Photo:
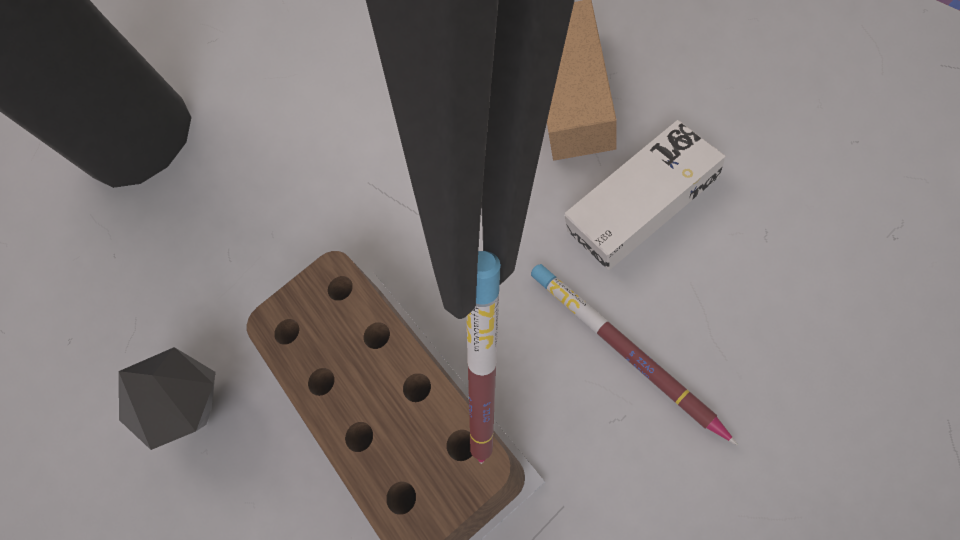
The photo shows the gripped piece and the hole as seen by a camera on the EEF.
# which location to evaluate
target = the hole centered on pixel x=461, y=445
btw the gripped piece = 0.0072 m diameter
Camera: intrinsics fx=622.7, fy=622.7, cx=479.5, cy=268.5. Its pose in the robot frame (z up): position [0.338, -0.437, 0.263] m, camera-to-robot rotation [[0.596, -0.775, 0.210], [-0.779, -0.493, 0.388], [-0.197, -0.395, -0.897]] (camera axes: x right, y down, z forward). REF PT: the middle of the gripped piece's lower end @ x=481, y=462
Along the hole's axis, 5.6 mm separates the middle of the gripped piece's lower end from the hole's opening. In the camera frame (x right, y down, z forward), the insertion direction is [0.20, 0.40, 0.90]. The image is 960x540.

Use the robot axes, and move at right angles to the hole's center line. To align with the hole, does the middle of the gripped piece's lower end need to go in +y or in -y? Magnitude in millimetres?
+y, 10.7 mm
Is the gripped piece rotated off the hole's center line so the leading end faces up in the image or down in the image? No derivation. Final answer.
down
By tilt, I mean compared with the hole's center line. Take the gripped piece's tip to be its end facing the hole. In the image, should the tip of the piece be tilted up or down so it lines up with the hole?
up
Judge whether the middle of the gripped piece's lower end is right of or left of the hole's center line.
right
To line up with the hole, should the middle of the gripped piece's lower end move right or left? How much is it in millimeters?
left, 8.3 mm
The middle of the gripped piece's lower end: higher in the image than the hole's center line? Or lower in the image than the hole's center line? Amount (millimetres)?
lower, 6.8 mm
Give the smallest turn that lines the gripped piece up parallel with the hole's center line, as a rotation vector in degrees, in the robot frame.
[0, -18, 0]
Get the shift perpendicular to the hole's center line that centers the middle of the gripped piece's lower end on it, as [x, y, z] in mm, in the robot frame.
[0.3, 10.7, 0.0]
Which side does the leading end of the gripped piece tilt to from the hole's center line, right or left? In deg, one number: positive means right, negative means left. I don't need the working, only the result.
-11
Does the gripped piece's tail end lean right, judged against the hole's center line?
yes
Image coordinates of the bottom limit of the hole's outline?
x=461, y=461
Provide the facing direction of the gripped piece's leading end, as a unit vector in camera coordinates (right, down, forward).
[0.00, 0.62, 0.79]
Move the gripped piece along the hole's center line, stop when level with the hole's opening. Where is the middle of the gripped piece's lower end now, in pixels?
x=484, y=464
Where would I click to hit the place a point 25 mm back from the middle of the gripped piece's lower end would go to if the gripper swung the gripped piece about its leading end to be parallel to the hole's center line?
x=465, y=453
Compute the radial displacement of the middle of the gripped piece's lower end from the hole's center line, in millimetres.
10.8 mm
